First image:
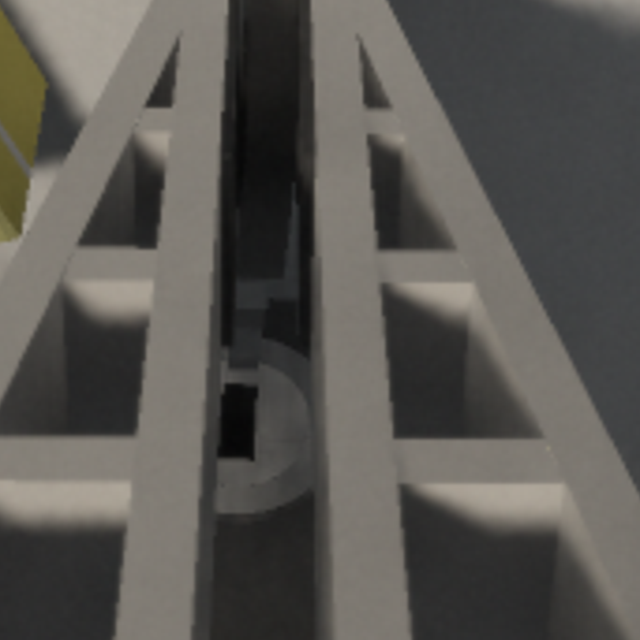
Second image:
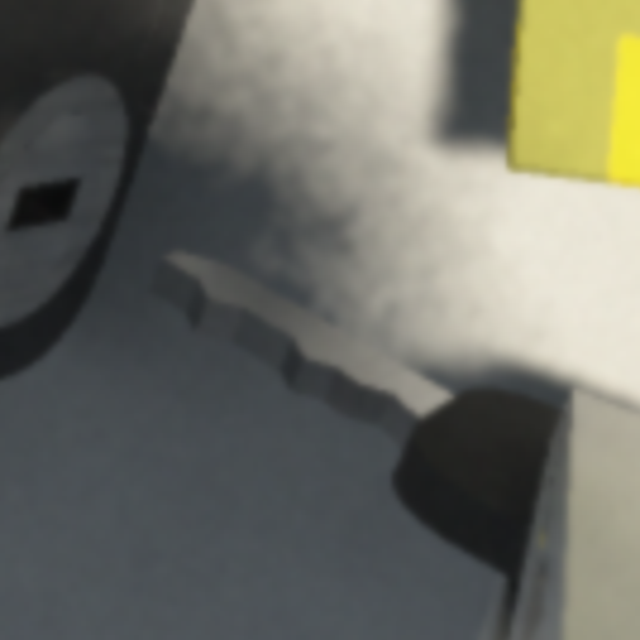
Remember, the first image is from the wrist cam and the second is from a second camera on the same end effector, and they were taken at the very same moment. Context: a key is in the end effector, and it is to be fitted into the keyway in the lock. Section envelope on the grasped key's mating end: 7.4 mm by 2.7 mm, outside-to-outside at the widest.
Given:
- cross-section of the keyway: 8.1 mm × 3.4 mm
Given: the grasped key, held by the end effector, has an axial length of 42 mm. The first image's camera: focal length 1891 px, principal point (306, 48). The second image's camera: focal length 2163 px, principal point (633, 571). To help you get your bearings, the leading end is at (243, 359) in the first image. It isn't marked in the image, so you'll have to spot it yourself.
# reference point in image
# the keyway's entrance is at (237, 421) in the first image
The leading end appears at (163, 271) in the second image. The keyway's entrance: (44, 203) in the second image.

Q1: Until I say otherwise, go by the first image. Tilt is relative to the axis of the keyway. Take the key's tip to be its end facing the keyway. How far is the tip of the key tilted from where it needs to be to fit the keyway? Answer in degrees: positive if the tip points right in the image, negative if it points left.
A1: -2.5°

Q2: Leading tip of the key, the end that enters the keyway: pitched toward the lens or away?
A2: Toward the lens

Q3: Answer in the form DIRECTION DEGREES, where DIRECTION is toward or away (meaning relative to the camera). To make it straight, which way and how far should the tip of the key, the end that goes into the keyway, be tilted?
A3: away 1.6
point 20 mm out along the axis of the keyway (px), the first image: (239, 298)
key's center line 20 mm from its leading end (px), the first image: (256, 220)
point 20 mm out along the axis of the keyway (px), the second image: (290, 337)
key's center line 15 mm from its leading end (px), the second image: (348, 379)
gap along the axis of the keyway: 9.6 mm
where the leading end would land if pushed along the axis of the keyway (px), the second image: (47, 208)
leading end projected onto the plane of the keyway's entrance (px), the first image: (242, 416)

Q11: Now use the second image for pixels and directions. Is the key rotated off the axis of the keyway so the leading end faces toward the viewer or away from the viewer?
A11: toward

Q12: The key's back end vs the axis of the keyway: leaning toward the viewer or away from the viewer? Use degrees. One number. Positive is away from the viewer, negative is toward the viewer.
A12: 2.4
